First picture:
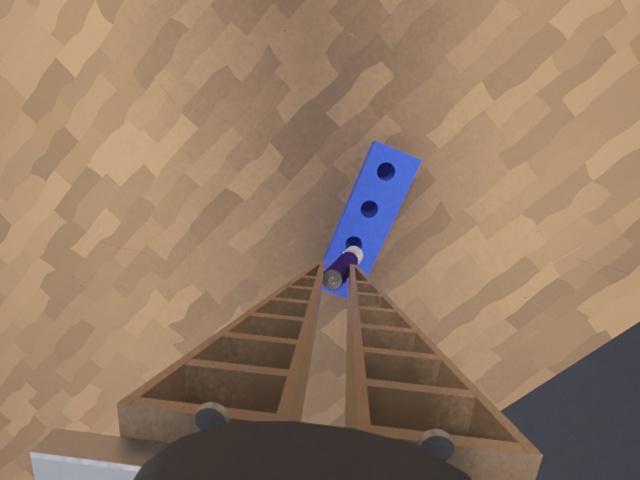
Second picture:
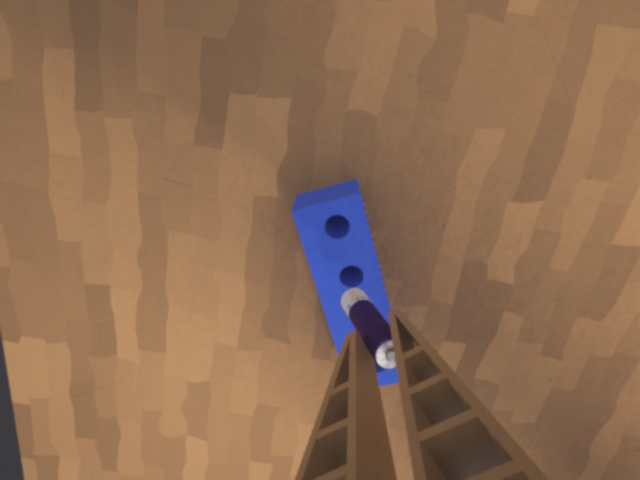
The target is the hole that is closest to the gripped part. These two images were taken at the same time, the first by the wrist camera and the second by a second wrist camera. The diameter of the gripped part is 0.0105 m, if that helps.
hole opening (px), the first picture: (353, 244)
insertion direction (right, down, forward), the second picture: [0.03, -0.37, 0.93]
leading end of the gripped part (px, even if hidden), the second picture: (353, 300)
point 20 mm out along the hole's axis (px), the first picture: (354, 254)
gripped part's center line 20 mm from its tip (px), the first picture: (345, 264)
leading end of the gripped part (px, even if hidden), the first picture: (354, 254)
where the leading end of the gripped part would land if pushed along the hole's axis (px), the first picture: (353, 244)
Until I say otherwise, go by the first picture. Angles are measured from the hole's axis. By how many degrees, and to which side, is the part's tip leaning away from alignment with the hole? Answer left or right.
14 degrees, right
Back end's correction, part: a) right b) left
a
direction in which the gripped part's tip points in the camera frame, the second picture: [-0.19, -0.24, 0.95]
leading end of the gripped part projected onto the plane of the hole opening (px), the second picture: (351, 276)
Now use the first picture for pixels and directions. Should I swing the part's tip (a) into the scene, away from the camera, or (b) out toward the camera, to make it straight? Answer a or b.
b
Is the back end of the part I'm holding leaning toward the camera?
Yes.
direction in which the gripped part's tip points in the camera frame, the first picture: [0.32, -0.23, 0.92]
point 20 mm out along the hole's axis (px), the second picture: (353, 299)
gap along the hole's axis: 20.8 mm
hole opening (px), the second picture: (351, 276)
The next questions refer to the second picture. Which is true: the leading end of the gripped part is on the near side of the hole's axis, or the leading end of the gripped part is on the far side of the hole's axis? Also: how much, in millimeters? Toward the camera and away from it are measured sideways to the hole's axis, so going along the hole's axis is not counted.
0.0 mm
